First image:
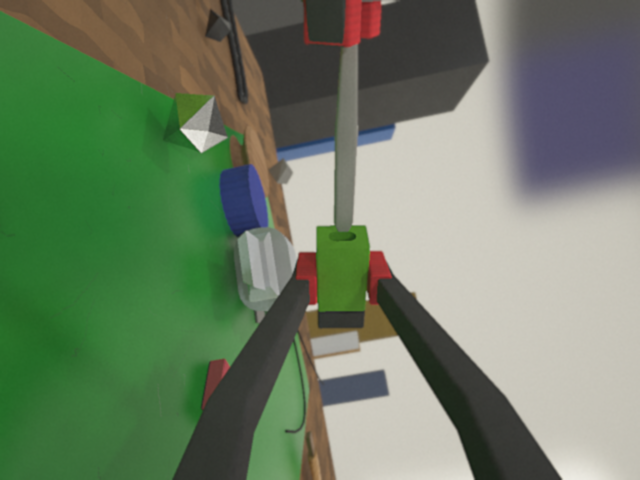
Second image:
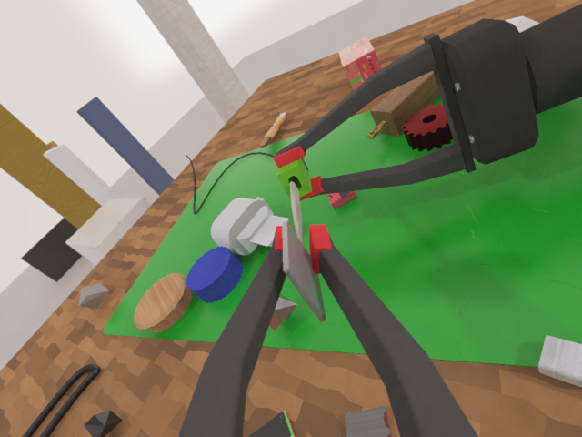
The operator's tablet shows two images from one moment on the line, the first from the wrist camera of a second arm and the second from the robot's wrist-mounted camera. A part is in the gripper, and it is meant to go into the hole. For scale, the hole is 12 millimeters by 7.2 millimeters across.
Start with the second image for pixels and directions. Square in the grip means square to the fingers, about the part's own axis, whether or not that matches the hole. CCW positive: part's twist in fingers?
+30°
